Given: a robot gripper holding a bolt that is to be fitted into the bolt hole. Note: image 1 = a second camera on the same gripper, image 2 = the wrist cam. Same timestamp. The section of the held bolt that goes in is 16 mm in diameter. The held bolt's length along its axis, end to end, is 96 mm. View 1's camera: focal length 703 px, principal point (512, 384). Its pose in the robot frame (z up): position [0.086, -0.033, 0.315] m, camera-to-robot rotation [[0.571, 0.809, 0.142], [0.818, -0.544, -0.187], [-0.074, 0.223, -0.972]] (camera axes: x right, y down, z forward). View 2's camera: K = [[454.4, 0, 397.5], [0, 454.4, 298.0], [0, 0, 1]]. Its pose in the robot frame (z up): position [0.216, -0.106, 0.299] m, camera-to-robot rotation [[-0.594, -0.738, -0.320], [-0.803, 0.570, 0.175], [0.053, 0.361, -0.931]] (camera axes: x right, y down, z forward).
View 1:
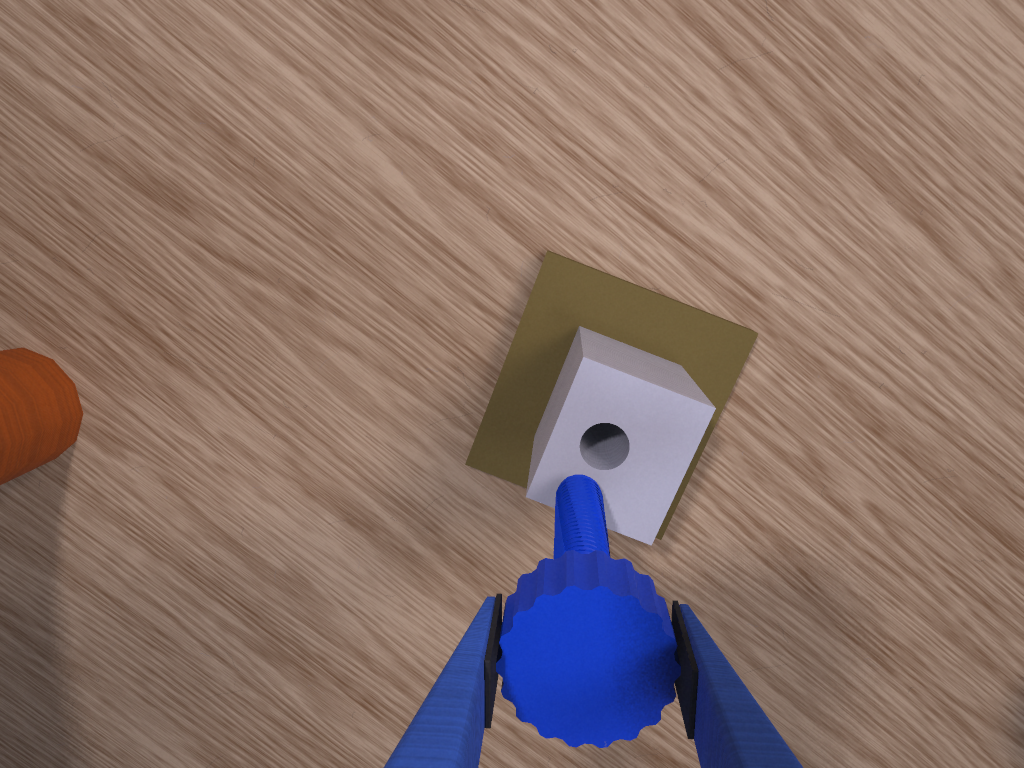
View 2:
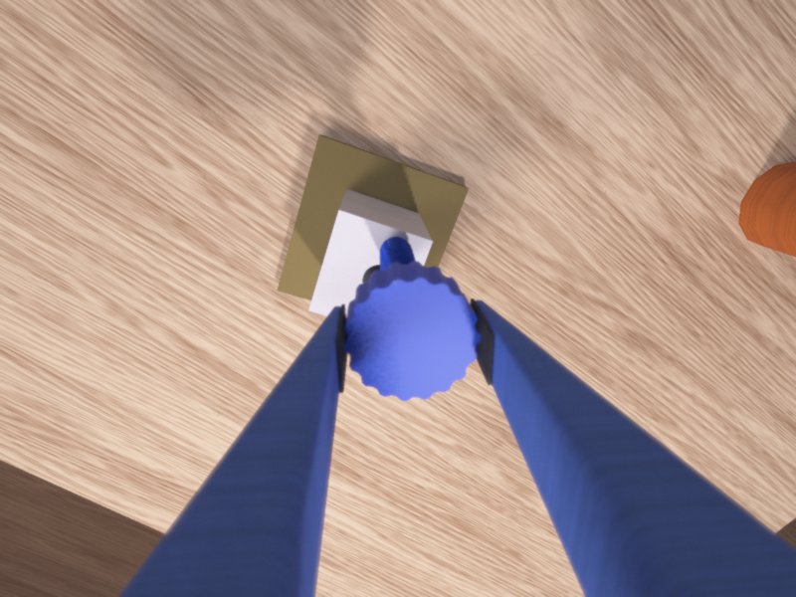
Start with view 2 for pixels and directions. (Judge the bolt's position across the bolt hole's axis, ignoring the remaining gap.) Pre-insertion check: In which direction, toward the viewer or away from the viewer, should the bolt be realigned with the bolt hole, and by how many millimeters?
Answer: Away from the viewer, 15 mm

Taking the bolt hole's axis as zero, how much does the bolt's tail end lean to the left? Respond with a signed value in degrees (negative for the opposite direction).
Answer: 0.0

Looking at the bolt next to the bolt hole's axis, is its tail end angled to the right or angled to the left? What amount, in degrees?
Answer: 0.0°
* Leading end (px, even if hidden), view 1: (578, 495)
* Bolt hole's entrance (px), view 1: (604, 446)
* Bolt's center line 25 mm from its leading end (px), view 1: (580, 526)
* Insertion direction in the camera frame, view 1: [0.07, -0.22, 0.97]
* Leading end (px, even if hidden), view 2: (395, 252)
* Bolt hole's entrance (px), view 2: (379, 280)
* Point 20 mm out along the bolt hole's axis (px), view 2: (379, 295)
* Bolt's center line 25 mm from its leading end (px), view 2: (398, 267)
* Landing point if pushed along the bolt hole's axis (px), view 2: (395, 249)
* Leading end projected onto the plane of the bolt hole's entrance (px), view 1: (578, 489)

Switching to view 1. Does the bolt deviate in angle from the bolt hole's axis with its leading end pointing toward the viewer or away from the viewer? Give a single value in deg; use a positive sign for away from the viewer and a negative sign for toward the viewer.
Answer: 0.0
